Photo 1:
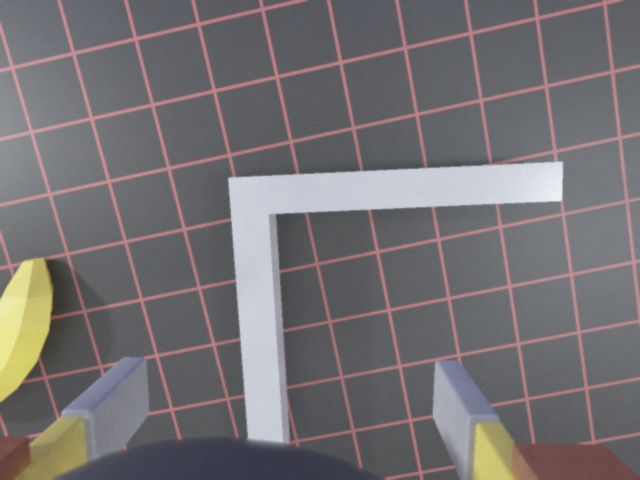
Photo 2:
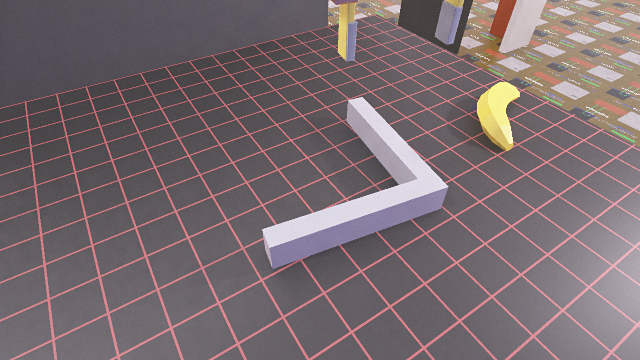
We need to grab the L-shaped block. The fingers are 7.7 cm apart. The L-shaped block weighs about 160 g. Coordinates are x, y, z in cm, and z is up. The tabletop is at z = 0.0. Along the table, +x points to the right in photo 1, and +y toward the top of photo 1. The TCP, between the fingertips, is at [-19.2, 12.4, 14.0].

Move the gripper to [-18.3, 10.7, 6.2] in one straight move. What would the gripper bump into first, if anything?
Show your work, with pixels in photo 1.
Path of the gripper's tip: [290, 387] to [327, 341]
Height above the table: 14.0 cm to 6.2 cm
Nothing is in the way.
Answer: Nothing
